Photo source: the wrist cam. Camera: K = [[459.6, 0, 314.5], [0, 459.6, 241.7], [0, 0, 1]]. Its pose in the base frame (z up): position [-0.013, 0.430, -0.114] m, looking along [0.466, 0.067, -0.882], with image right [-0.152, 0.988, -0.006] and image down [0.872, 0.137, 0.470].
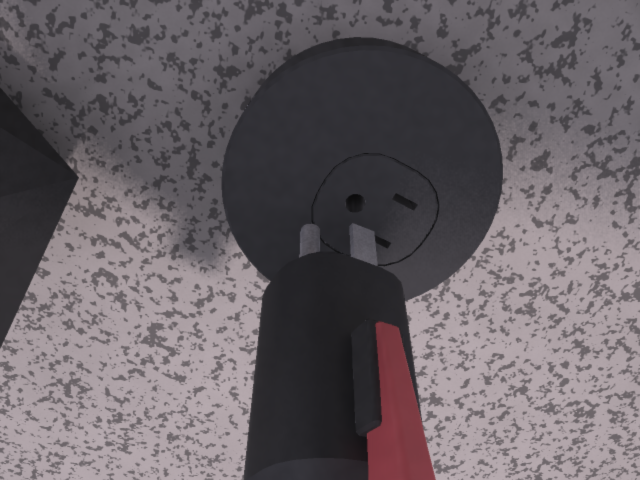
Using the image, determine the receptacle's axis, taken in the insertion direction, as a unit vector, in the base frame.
[0.00, 0.00, -1.00]

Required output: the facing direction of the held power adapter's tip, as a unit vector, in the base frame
[-0.35, -0.05, -0.94]

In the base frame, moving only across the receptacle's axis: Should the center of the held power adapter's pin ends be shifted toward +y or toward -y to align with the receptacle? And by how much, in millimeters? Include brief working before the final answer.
Move to the right ≈ 11.9 mm, along [-0.32, 0.95, 0.00]
Move away from the viewer ≈ -2.0 mm, along [0.95, 0.32, 0.00]
y: 11.9 × 0.95 + -2.0 × 0.32 = 10.7 mm
So: +y, 10.7 mm

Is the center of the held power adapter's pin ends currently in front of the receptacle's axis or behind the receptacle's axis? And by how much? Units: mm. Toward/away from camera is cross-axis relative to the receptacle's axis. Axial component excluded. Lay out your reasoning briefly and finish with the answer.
Tip at (331, 236), receptacle at (374, 213)
Gap along the axis ≈ 5.3 mm
Pushed straight in, it lands at (330, 227)
Its miss has a component of 6.9 px away from the viewer
Scale that way ≈ 3.46 px/mm
Offset = 6.9 / 3.46 = 2.0 mm
So: Behind, 2.0 mm

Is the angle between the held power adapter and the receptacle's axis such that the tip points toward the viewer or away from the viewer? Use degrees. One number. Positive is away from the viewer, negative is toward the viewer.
-20

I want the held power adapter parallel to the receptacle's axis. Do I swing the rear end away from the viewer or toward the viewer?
Toward

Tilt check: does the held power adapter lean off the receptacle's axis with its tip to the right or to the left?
Right

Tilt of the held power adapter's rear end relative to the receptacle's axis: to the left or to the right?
Left

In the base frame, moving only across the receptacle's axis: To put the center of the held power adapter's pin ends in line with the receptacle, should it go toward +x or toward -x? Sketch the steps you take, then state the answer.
Move to the right ≈ 11.9 mm, along [-0.32, 0.95, 0.00]
Move away from the viewer ≈ -2.0 mm, along [0.95, 0.32, 0.00]
x: 11.9 × -0.32 + -2.0 × 0.95 = -5.7 mm
So: -x

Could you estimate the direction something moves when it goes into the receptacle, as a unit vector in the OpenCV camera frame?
[0.01, -0.47, 0.88]

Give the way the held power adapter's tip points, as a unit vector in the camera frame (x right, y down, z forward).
[0.01, -0.75, 0.66]

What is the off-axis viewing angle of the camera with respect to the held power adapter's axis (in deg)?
48°

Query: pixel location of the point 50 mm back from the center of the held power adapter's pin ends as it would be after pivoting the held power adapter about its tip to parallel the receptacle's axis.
(339, 382)
